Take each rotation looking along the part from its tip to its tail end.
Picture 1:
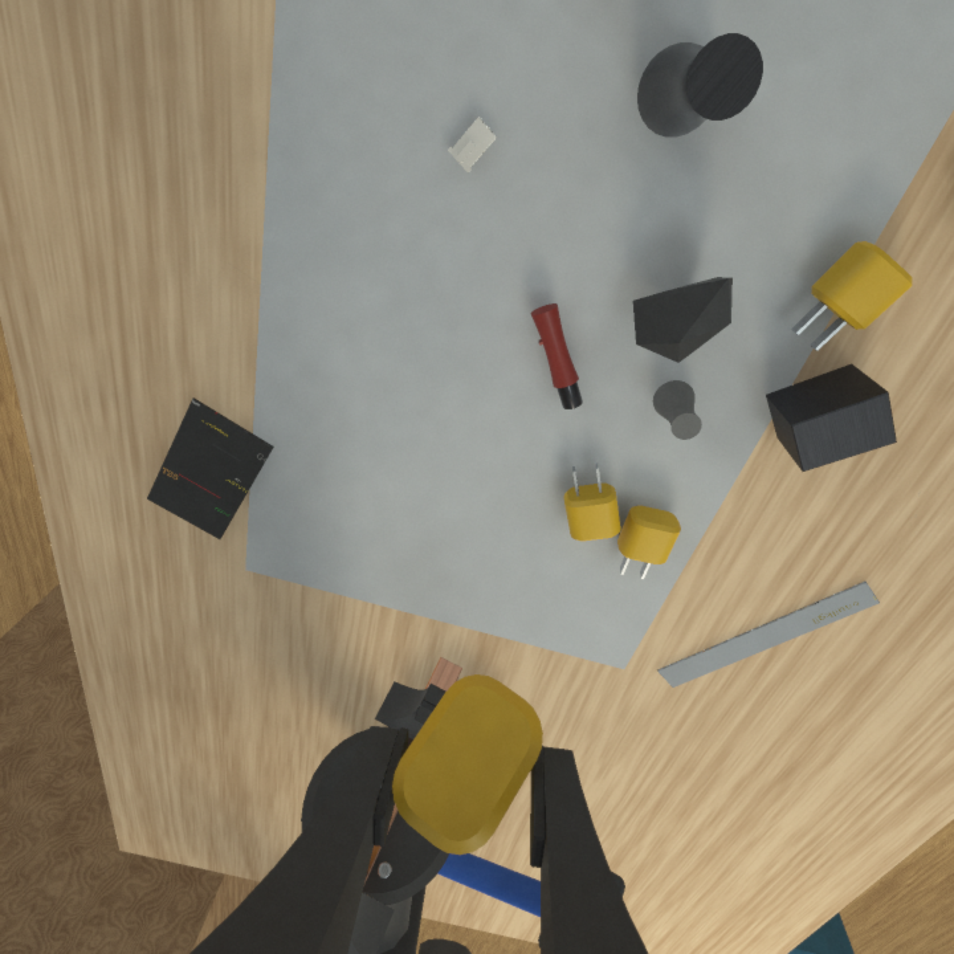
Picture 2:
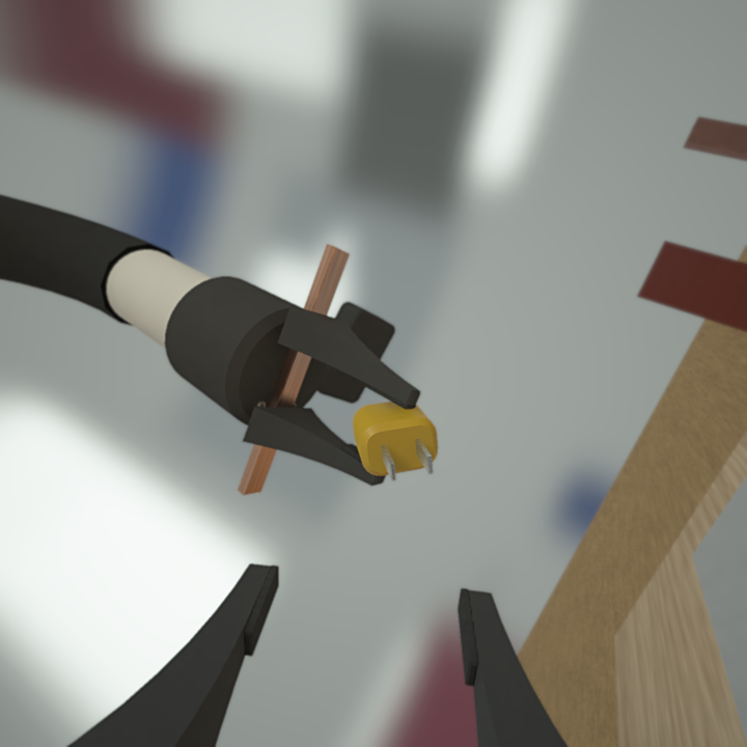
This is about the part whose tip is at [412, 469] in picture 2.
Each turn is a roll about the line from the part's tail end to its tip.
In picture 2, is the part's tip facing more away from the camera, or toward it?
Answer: Toward
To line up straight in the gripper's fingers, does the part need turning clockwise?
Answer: Yes
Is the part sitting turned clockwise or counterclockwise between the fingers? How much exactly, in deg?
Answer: 28.3 degrees counterclockwise
